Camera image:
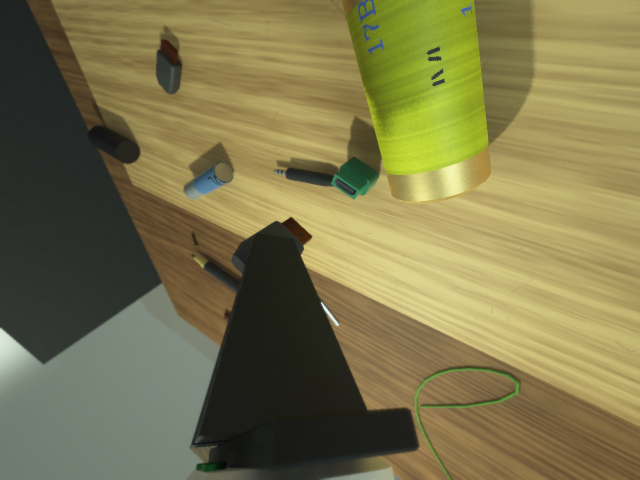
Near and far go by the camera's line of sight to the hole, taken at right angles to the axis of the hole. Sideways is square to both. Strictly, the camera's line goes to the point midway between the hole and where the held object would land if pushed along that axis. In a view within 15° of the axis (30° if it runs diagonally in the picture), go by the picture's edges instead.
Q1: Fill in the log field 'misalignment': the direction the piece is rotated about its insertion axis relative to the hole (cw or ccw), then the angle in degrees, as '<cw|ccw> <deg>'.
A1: cw 6

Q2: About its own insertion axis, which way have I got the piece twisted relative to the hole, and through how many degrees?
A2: Clockwise, through 6 degrees.

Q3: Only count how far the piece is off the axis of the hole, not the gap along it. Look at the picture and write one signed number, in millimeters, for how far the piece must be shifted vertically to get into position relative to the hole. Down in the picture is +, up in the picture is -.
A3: -2.2 mm

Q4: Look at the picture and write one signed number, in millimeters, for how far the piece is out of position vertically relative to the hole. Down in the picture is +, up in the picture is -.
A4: +2.2 mm

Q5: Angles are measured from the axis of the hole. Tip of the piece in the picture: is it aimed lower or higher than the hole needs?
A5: lower

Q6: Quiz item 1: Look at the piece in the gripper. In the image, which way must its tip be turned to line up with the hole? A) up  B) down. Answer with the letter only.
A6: A
